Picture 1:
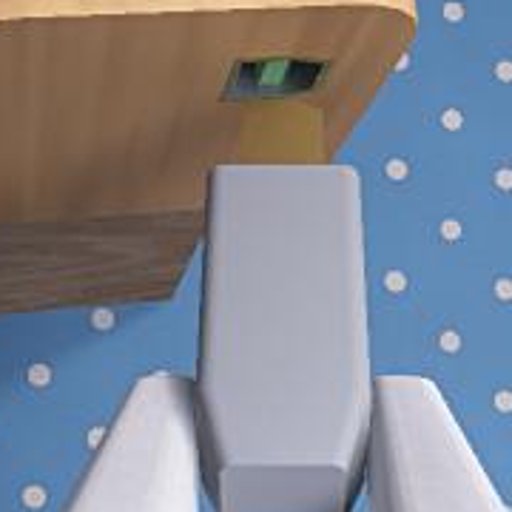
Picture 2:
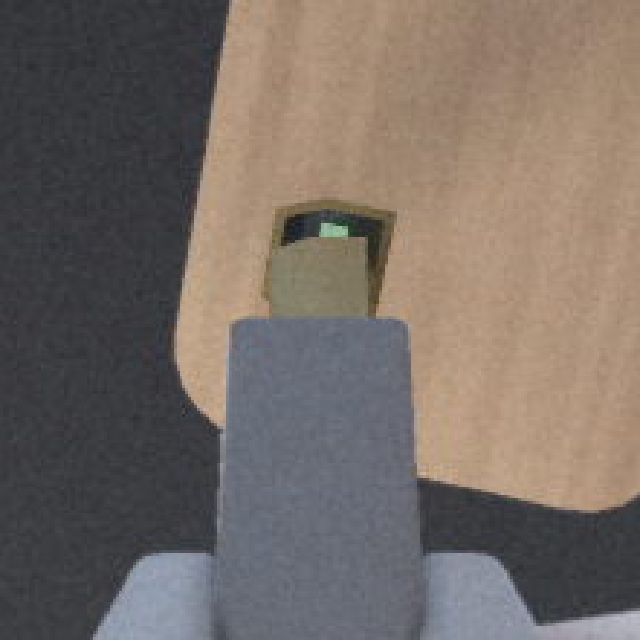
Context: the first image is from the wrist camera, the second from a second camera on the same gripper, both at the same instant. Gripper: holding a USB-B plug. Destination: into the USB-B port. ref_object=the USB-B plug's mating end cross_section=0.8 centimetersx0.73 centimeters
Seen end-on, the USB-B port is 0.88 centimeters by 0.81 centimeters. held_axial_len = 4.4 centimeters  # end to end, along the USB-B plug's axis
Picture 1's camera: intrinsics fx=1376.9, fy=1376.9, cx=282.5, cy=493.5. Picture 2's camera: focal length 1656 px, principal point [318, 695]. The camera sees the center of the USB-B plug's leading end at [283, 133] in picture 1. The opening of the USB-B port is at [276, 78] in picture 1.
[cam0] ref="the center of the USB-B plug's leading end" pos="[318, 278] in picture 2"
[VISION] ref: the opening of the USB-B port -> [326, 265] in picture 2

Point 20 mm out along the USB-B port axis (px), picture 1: [304, 284]
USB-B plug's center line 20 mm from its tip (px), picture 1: [283, 279]
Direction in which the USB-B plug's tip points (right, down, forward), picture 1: [0.00, -0.79, 0.62]
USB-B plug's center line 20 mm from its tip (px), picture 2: [318, 454]
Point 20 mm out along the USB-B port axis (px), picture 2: [290, 284]
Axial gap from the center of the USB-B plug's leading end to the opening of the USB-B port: 6 mm
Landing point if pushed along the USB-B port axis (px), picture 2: [327, 273]
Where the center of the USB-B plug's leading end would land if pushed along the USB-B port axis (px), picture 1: [275, 76]

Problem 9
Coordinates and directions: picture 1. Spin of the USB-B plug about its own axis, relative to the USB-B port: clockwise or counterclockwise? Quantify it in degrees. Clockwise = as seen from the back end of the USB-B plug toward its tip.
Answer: 9° counterclockwise

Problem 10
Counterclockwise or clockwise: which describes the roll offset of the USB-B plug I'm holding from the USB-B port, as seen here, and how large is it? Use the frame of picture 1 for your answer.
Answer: Counterclockwise, 9°.

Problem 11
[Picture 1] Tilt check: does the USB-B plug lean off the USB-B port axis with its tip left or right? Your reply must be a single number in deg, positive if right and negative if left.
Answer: +5

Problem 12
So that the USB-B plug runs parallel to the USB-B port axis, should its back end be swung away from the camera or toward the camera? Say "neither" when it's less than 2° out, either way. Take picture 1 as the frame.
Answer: Away

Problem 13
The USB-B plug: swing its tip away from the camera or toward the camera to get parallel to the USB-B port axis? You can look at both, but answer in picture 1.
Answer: Toward

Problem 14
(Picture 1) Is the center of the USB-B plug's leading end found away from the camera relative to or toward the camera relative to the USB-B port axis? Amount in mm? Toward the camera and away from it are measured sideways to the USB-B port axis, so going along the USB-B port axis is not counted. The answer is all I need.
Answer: 1 mm toward

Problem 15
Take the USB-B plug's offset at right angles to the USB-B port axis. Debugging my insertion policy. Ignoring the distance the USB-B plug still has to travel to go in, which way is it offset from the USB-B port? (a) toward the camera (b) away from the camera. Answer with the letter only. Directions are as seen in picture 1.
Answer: a

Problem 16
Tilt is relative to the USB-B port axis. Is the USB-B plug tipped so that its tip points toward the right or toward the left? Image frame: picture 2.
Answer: Its tip points toward the left.

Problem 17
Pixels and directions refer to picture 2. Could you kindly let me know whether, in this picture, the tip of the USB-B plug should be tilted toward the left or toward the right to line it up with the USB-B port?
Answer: The tip should be tilted toward the right.

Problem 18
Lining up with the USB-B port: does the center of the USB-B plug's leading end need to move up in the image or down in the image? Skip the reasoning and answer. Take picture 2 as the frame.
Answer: Up

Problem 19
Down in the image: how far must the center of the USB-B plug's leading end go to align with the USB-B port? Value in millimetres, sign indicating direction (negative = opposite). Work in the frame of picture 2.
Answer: -1
